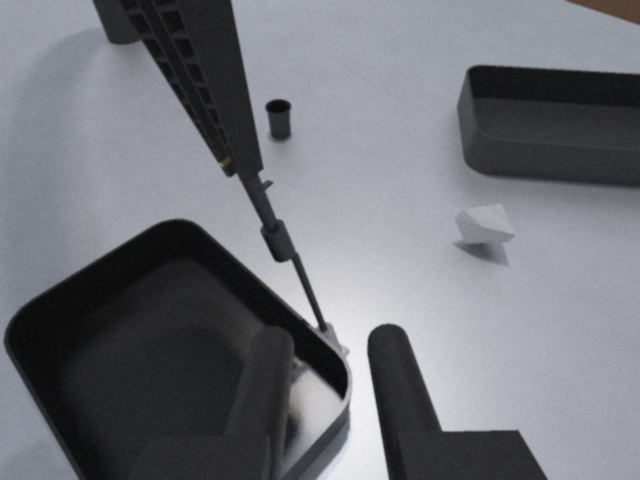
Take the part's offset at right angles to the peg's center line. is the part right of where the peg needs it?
no
